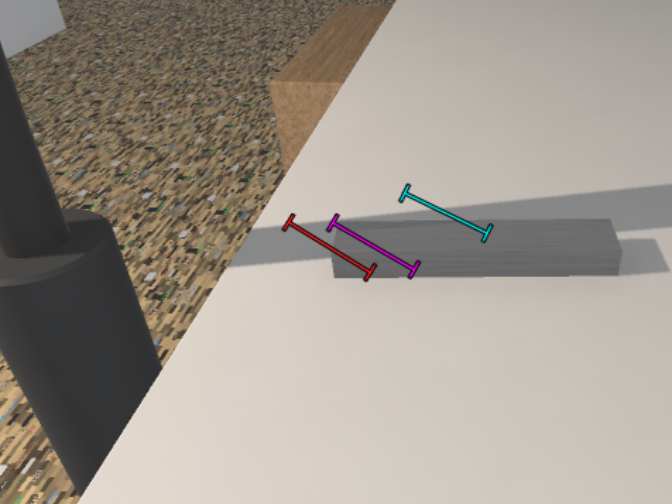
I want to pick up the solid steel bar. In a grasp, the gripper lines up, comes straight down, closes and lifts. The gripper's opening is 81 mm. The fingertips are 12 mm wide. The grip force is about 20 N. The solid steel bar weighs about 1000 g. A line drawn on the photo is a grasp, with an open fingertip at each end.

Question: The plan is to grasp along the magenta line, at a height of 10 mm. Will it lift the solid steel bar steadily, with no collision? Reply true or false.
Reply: false
